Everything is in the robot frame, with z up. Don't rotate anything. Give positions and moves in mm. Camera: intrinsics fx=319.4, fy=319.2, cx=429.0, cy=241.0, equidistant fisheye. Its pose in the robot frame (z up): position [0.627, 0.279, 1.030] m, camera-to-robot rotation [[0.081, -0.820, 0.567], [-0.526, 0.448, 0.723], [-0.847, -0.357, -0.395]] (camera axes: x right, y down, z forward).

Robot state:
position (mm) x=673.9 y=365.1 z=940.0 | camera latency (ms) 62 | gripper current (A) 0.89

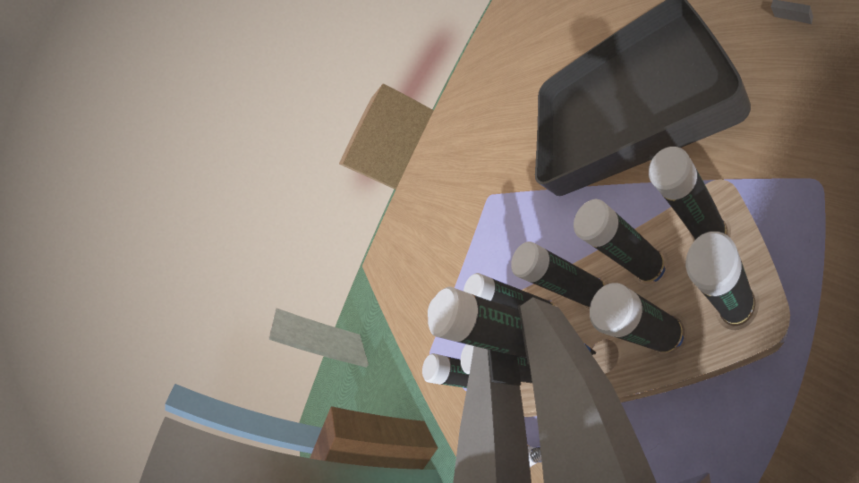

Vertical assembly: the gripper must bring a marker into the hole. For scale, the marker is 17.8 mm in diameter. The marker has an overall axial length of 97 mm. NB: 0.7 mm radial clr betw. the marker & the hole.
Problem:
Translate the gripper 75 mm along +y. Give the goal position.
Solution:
x=673.9 y=440.1 z=940.0
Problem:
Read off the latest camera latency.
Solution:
62 ms
